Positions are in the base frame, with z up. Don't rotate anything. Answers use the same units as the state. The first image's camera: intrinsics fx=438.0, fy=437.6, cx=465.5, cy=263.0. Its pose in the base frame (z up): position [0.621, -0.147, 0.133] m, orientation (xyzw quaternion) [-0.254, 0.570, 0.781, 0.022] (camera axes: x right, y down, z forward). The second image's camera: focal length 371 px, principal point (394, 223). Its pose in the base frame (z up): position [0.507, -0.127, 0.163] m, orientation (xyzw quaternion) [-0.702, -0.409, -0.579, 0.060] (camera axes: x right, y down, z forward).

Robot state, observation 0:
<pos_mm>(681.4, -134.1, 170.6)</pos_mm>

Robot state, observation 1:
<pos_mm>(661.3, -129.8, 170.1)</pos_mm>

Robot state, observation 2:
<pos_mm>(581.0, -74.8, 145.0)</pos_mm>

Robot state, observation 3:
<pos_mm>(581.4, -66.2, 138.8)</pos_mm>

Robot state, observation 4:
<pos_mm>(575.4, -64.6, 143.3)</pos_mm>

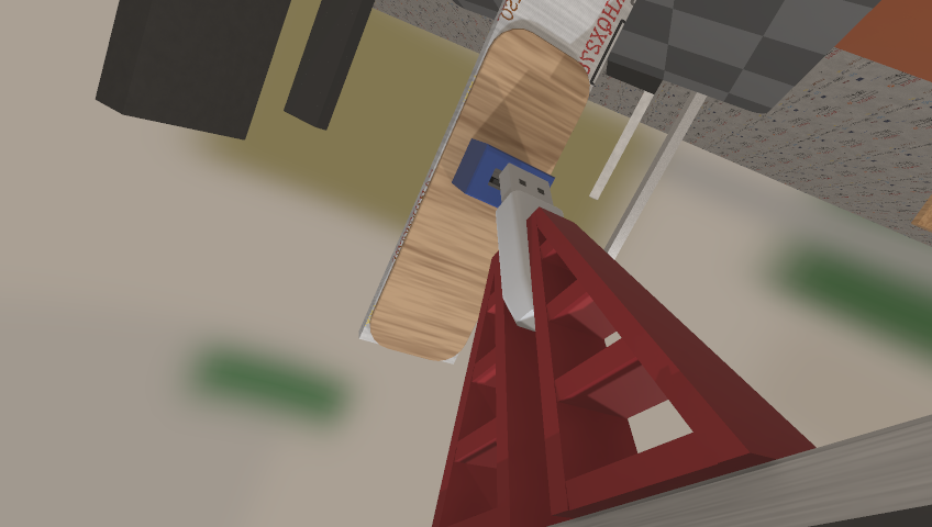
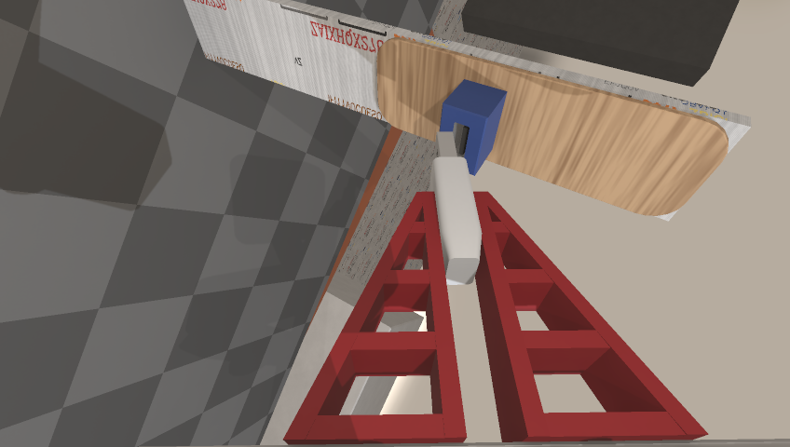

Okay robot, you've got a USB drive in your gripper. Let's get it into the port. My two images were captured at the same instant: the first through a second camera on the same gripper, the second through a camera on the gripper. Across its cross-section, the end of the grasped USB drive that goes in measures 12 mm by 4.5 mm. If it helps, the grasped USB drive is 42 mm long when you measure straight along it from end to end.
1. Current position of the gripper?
(575.4, -64.6, 143.3)

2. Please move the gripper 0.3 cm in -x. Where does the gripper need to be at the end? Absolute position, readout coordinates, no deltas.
(572.4, -64.6, 143.3)
